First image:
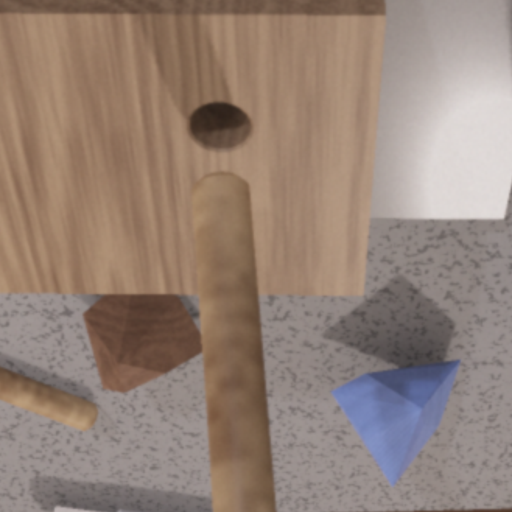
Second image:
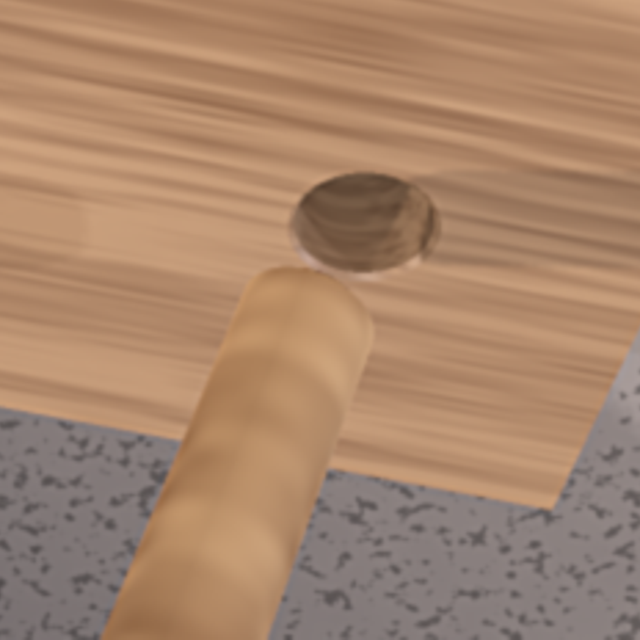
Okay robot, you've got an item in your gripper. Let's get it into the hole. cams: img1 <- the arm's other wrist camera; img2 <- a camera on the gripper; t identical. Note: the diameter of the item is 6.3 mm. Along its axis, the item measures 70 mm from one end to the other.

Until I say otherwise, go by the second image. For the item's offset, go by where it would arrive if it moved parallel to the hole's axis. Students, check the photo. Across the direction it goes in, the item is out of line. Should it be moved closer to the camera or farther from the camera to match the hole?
Farther
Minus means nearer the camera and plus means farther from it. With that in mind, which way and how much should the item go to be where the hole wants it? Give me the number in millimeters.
+0.8 mm
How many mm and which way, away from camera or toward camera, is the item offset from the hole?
0.8 mm toward the camera.
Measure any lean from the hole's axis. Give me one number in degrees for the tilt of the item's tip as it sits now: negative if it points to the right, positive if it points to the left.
-18°
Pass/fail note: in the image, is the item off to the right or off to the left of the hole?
Off to the left
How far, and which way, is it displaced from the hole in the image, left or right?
2.6 mm left
